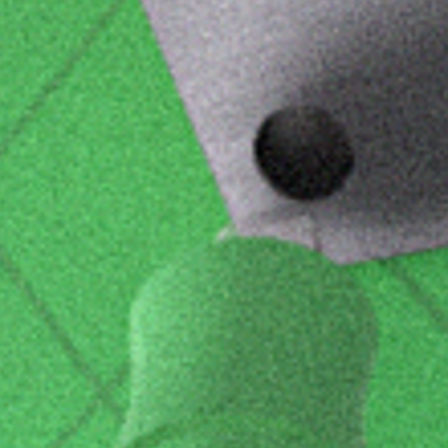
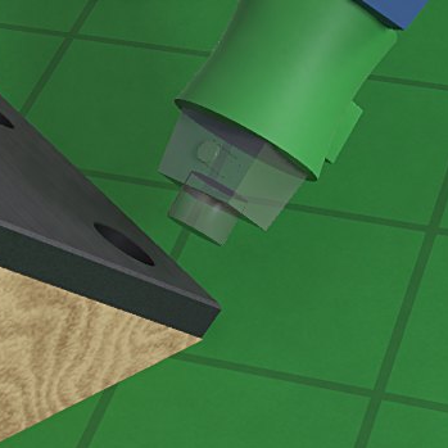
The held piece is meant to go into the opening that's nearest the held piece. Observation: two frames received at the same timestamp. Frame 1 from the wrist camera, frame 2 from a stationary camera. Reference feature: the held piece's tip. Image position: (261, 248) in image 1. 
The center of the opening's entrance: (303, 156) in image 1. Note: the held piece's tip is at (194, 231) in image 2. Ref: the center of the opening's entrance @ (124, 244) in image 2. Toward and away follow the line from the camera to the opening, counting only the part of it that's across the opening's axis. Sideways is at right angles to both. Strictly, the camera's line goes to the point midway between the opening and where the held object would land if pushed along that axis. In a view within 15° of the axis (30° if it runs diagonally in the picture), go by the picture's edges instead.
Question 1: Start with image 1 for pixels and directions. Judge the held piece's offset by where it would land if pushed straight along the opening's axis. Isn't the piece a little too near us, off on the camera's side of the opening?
No
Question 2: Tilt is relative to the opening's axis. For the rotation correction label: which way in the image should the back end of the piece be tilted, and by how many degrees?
Left, 14°
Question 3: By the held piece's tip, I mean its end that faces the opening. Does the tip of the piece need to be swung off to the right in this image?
Yes.
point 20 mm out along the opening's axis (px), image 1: (255, 237)
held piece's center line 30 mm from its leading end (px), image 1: (248, 401)
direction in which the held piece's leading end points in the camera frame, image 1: [0.07, -0.74, 0.67]
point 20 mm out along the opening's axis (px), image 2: (185, 154)
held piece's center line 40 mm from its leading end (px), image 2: (301, 41)
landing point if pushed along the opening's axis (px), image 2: (166, 270)
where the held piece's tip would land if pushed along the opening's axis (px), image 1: (282, 213)
